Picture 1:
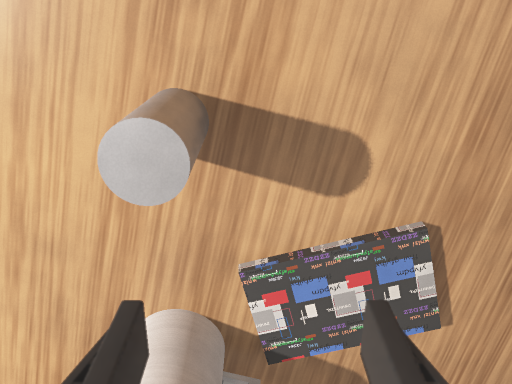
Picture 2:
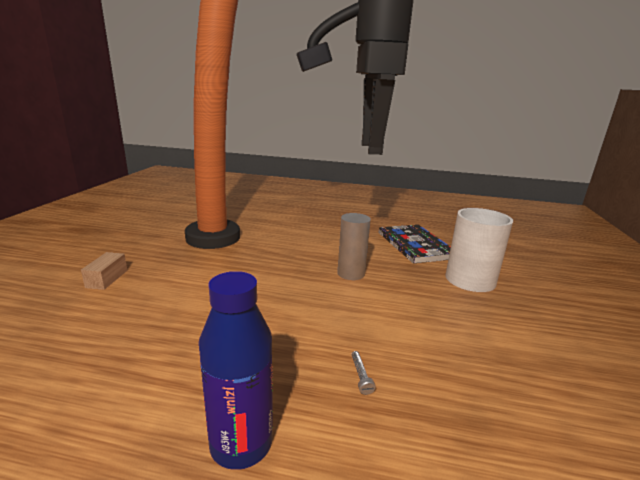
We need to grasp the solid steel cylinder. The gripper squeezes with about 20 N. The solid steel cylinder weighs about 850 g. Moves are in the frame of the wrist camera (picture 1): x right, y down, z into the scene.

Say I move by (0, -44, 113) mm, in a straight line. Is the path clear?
No.
